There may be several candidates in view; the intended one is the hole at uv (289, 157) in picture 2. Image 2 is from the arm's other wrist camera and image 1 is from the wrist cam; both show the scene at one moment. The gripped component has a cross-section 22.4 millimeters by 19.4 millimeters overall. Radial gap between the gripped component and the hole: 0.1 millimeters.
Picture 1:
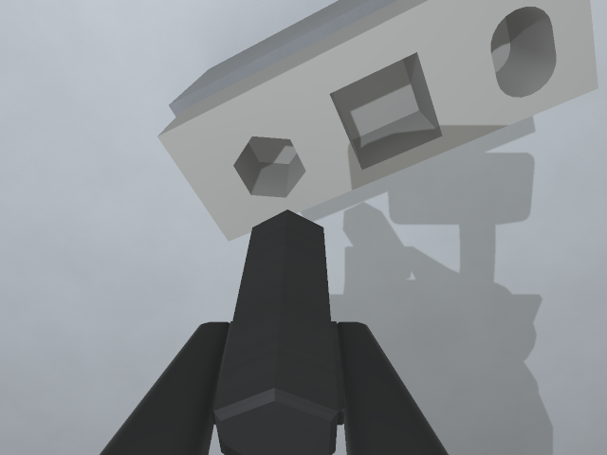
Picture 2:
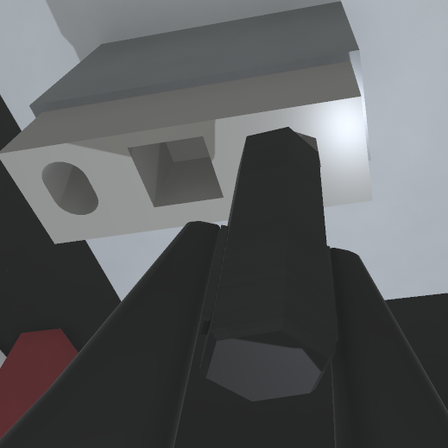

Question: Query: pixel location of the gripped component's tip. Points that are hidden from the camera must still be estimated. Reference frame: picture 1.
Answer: (288,242)

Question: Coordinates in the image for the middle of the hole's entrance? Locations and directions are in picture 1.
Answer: (269,168)

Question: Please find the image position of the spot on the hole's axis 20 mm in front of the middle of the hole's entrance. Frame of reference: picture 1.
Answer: (264,197)

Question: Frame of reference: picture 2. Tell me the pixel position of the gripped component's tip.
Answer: (278,159)

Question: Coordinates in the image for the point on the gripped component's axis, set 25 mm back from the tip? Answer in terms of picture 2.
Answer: (274,223)

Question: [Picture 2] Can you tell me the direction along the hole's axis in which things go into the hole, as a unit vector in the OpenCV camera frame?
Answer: [0.00, -0.52, 0.86]

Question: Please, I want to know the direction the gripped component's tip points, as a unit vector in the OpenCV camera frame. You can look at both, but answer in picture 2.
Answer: [0.00, -0.52, 0.86]

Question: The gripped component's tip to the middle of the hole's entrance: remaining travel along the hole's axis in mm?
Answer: 22 mm

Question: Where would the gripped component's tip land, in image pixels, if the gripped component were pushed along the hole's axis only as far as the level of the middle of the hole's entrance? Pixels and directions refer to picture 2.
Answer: (280,119)

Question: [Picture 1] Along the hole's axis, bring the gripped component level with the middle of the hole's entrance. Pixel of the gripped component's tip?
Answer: (290,205)

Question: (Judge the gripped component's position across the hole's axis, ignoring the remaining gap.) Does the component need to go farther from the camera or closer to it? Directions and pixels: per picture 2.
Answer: Farther from the camera, by 14 mm.

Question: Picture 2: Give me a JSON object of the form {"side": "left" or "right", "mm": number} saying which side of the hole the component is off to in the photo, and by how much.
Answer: {"side": "left", "mm": 3}

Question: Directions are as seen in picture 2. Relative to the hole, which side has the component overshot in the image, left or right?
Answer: Left

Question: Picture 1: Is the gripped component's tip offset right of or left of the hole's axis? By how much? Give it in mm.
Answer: 8 mm right

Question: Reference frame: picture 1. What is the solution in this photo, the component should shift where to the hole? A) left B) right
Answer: A

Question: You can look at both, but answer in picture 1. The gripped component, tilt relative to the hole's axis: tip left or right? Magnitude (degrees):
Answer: 0 deg
